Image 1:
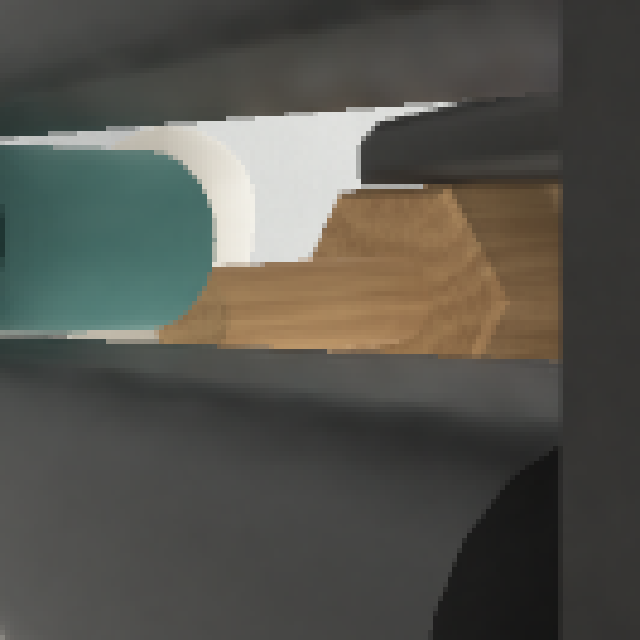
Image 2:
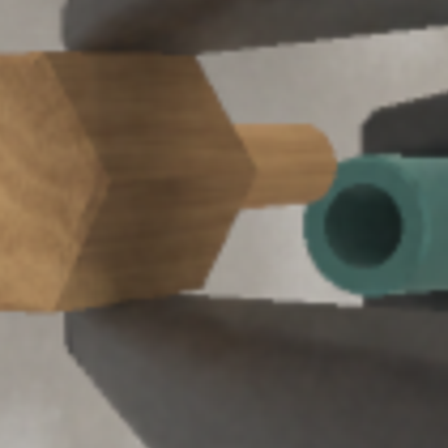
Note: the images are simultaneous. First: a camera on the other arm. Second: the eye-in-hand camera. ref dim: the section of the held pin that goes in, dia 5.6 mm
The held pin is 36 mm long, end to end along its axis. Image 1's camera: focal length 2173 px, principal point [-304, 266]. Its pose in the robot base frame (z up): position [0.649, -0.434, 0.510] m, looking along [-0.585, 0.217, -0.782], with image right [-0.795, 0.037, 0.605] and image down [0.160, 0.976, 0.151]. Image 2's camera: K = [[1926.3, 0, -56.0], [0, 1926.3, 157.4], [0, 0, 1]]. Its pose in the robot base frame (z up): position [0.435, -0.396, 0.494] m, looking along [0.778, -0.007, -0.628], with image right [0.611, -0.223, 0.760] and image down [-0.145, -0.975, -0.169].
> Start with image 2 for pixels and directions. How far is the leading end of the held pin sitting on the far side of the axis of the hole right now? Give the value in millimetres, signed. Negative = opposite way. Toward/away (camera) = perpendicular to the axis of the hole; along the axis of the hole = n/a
2

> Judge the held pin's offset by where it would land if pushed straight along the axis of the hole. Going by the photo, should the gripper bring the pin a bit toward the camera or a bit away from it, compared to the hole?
A bit toward the camera, 2 mm.

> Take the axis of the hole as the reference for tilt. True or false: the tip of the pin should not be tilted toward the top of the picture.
True

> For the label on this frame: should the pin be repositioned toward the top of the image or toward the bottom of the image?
Bottom

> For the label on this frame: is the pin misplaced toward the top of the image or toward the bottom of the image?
Top

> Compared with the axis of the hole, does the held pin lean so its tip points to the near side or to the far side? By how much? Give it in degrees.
0 degrees
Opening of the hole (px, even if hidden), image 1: [150, 240]
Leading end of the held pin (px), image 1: [190, 316]
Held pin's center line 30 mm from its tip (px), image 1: [489, 290]
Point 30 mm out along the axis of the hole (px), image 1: [466, 243]
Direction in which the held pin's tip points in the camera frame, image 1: [-0.80, 0.04, -0.60]
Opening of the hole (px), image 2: [363, 226]
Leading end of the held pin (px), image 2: [299, 163]
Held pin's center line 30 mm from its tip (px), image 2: [42, 179]
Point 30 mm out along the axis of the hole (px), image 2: [126, 233]
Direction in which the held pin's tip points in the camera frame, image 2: [0.63, -0.03, 0.78]
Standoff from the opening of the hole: 6 mm
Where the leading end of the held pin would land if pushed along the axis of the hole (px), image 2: [337, 164]
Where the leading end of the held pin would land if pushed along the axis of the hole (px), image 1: [124, 317]

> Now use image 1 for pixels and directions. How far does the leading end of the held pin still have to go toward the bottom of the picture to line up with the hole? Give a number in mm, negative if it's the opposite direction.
-4

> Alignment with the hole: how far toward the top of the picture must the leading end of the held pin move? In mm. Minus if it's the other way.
4
